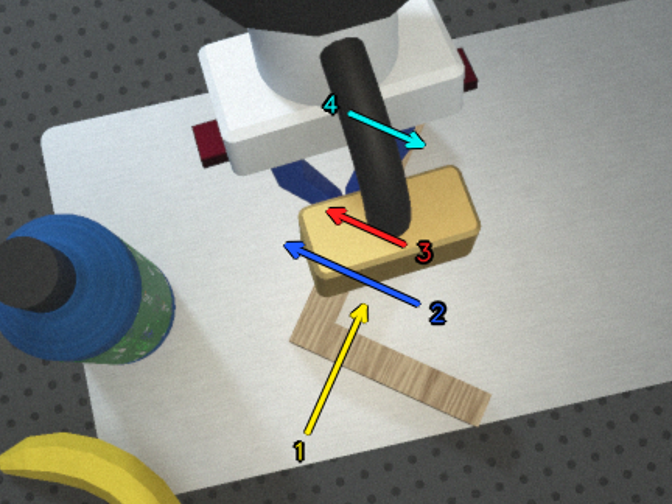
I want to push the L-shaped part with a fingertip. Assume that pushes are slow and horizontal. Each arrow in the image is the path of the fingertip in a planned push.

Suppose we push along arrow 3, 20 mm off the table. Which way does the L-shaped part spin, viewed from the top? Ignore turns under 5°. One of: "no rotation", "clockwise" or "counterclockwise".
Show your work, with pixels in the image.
The push goes from [403, 244] to [329, 211].
In the image, it goes mostly left.
The center of mass is at [376, 282].
The push's line passes above the center of mass.
Pushing left, above the center of mass, turns it counterclockwise.
Answer: counterclockwise
